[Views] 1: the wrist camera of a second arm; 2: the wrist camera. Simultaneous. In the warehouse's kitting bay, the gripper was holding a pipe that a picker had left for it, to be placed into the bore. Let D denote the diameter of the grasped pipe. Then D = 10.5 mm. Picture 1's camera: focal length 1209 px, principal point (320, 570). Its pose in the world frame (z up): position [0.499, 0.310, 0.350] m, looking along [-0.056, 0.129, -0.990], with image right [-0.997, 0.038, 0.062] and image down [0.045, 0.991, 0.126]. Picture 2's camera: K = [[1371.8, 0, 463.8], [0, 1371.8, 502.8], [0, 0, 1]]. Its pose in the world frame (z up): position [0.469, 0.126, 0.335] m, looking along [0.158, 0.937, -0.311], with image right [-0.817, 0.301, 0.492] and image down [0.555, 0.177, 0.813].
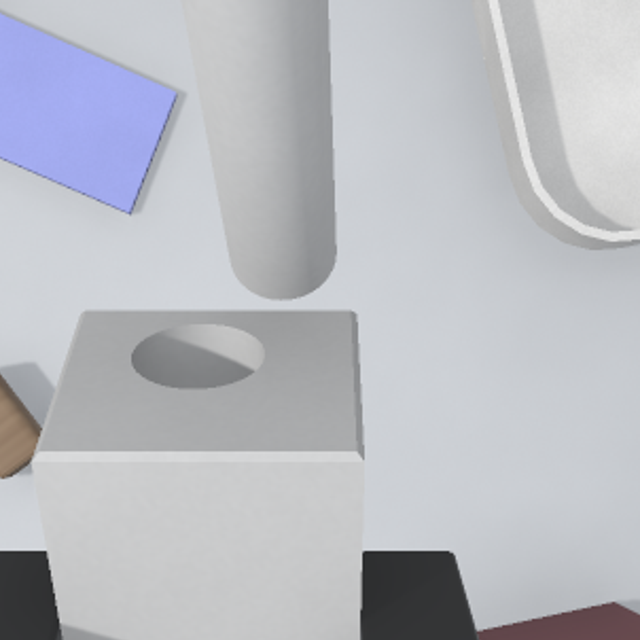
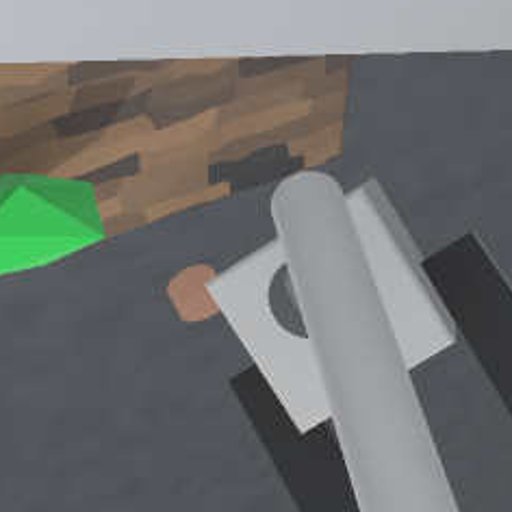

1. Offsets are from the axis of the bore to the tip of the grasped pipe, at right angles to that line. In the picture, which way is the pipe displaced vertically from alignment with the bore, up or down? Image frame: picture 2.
Up
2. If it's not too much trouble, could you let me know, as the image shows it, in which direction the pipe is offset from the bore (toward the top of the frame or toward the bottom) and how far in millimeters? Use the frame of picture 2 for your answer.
Toward the top of the frame, 13.9 mm
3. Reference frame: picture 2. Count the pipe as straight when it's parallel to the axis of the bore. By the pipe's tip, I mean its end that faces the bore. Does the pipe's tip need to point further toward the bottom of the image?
Yes
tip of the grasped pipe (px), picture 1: (283, 252)
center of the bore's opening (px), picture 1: (198, 355)
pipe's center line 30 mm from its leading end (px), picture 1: (258, 29)
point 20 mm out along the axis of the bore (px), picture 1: (183, 139)
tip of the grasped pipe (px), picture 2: (307, 203)
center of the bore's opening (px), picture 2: (309, 297)
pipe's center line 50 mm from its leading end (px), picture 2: (384, 437)
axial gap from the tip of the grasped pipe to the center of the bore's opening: 4.9 mm
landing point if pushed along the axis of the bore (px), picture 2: (311, 201)
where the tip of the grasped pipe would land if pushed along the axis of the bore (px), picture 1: (284, 298)
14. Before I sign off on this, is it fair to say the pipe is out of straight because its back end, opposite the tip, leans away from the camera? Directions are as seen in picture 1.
No
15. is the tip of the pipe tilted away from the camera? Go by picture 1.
yes
